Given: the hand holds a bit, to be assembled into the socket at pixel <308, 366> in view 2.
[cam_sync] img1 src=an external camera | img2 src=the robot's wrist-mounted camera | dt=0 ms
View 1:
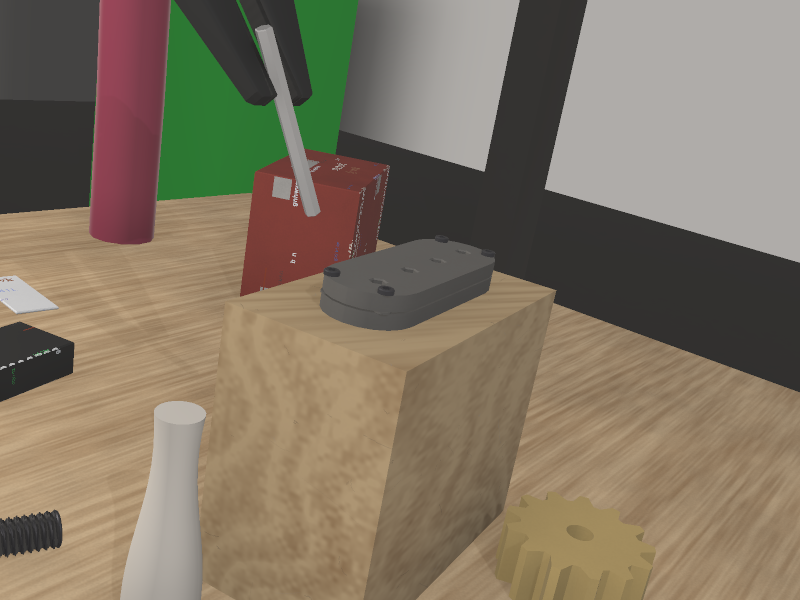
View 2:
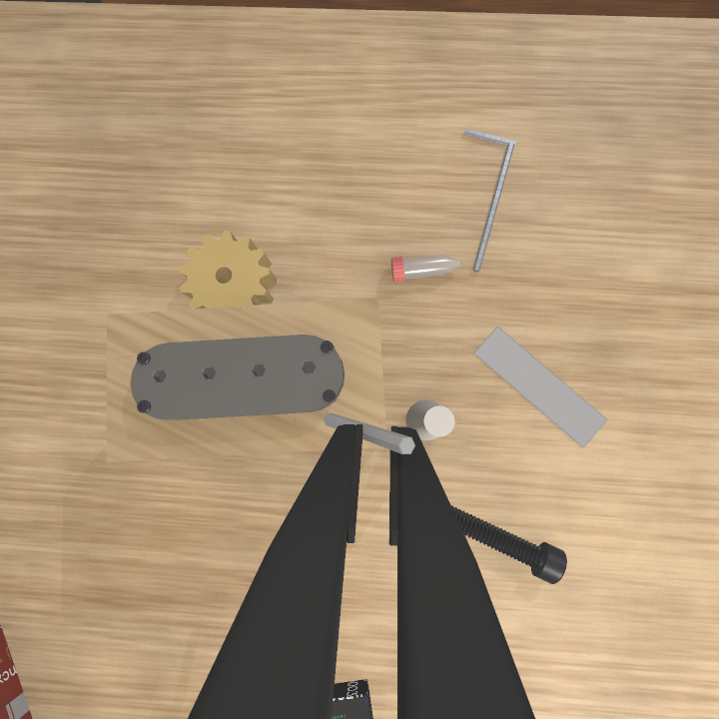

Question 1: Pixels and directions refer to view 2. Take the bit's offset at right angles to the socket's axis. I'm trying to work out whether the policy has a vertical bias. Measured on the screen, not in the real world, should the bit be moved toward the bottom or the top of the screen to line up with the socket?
Top
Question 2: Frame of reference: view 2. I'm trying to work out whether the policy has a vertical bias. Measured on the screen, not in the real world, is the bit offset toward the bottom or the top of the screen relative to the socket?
Bottom
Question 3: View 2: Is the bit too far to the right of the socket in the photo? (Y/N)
Y
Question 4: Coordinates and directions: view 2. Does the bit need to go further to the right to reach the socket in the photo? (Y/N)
N
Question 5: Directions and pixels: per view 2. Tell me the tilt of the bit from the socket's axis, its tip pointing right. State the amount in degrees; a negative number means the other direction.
-26
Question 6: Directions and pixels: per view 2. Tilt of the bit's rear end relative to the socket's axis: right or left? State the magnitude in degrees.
26° right
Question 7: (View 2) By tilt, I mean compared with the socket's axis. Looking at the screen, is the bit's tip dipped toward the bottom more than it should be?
No
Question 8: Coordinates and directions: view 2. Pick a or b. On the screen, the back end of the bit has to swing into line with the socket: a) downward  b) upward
b
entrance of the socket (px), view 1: [378, 281]
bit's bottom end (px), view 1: [312, 213]
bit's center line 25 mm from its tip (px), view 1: [291, 133]
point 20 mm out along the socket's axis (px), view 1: [389, 214]
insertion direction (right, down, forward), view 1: [-0.17, 0.93, 0.31]
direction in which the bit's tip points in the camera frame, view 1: [0.17, 0.79, 0.58]
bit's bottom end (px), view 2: [329, 419]
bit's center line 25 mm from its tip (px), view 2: [358, 429]
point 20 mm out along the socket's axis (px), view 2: [299, 361]
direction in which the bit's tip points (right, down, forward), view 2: [-0.40, -0.01, 0.92]
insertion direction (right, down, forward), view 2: [0.04, 0.11, 0.99]
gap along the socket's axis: 16.0 mm
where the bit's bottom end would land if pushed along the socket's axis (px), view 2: [333, 418]
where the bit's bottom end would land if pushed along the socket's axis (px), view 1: [305, 266]
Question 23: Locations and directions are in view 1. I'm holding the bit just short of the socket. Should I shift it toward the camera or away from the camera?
I should shift it toward the camera.
